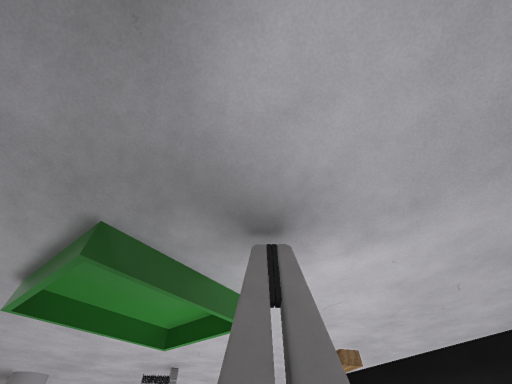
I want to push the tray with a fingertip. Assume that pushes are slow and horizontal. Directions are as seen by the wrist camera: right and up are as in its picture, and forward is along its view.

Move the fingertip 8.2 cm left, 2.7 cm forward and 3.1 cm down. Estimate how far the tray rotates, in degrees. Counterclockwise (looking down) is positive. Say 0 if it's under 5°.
18
